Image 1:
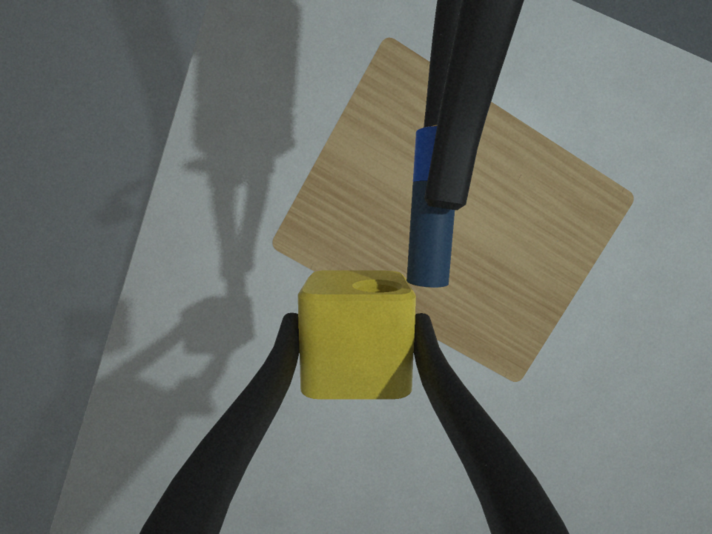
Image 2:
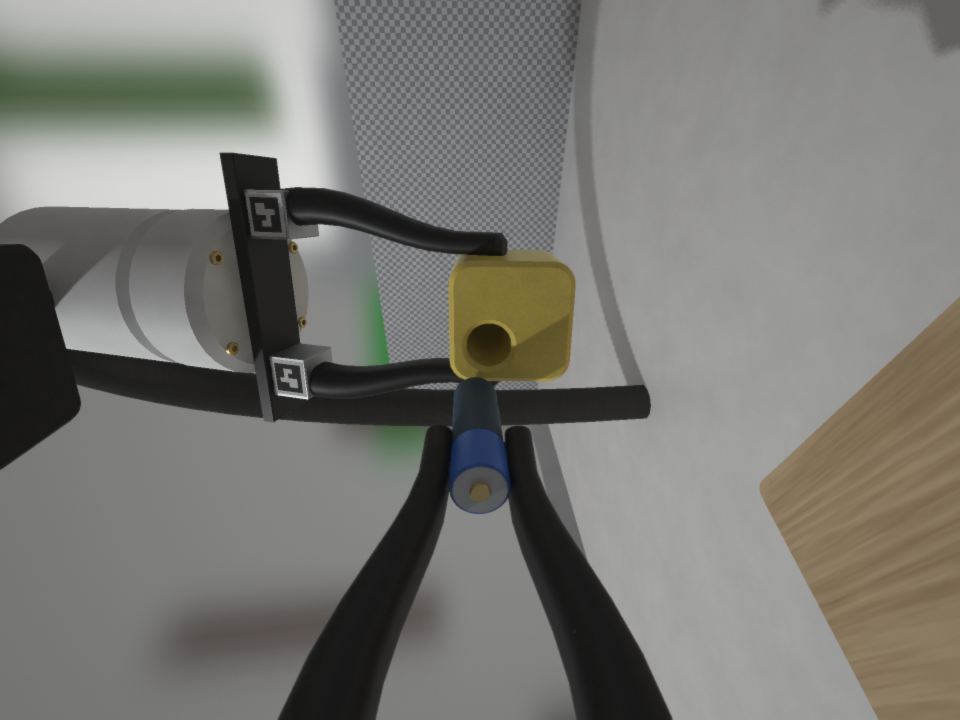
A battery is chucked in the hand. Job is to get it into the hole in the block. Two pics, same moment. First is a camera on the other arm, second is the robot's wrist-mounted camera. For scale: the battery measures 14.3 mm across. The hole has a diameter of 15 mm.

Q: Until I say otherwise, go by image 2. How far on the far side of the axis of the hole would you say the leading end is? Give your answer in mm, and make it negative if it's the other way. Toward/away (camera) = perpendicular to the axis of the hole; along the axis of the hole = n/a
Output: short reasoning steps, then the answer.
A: Image 2: leading end at (475, 396), hole at (489, 346)
Image 1: leading end at (427, 283), hole at (377, 285)
Let g be the gap along the axis, d the offset away from image 2's camera, and s the offset to the right in image 2
s ≈ -4.8 mm
In image 2 it looks 16.3 mm out along the axis: 0.31 g + 0.95 d + 0.05 s = 16.3
In image 1 it looks 1.1 mm out along the axis: 0.97 g + 0.02 d + 0.25 s = 1.1
Solving: g = 2.0 mm, d = 16.7 mm
Answer: 16.7
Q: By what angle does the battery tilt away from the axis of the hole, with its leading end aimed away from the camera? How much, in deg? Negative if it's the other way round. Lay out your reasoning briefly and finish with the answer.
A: Leading end at (475, 396)
50 mm back along its center line: (480, 490)
If it were straight, that would be at (472, 484)
The difference has a component of 6.1 px farther from the camera
At about 3.66 px/mm, that's 6.1 / 3.66 = 1.7 mm
Its tail end leans asin(1.7 / 50) = 2° that way, so its leading end points closer to the camera
Answer: -2
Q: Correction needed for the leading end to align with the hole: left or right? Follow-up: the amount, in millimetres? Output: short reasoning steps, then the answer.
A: Leading end at (475, 396), hole at (489, 346)
Gap along the axis ≈ 2.0 mm
Pushed straight in, it lands at (475, 393)
Its miss has a component of 14.3 px left
Scale that way ≈ 3.0 px/mm
Offset = 14.3 / 3.0 = 4.8 mm
Answer: 4.8 mm right
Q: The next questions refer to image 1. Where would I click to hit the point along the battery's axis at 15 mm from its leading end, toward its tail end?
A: (430, 239)
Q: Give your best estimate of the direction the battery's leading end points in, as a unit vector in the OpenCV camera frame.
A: [-0.04, 0.99, 0.16]
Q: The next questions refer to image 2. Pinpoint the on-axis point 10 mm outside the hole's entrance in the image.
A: (489, 356)
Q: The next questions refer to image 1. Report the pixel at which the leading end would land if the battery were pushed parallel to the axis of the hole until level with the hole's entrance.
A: (427, 289)
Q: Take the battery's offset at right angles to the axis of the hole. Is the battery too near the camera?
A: Yes
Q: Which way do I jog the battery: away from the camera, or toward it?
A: away
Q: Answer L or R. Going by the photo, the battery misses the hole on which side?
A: R
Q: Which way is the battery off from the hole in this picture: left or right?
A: right
